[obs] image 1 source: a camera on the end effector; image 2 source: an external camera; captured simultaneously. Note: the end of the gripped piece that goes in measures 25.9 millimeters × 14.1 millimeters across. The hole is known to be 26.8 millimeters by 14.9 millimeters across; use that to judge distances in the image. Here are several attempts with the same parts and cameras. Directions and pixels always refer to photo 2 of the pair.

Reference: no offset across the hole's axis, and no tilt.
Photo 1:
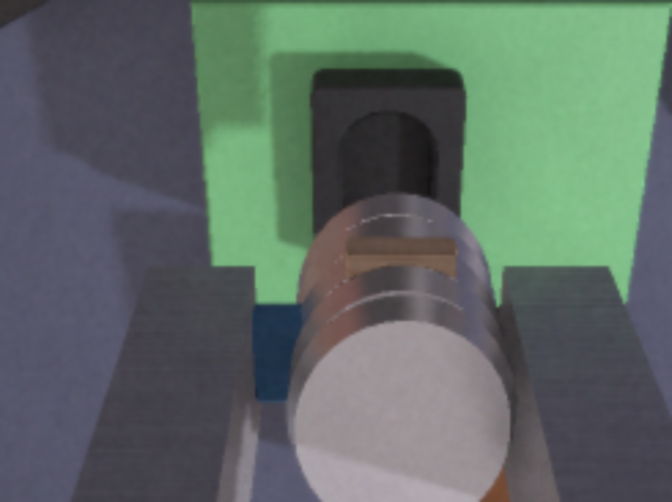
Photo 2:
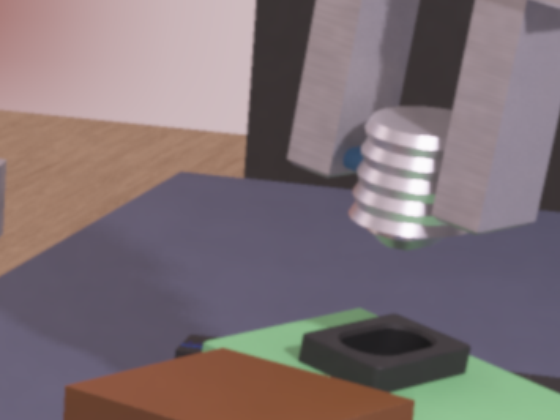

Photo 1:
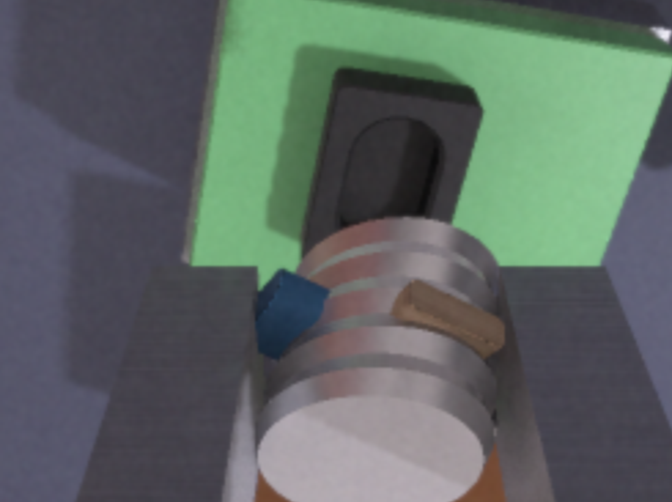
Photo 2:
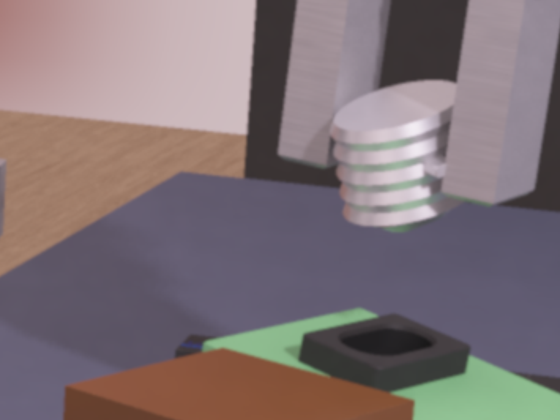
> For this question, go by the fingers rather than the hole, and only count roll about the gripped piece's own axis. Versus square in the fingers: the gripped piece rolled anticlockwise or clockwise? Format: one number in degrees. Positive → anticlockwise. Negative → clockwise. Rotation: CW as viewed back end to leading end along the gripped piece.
-29
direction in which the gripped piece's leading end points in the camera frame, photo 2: [0.23, 0.88, 0.40]
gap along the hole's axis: 0.029 m
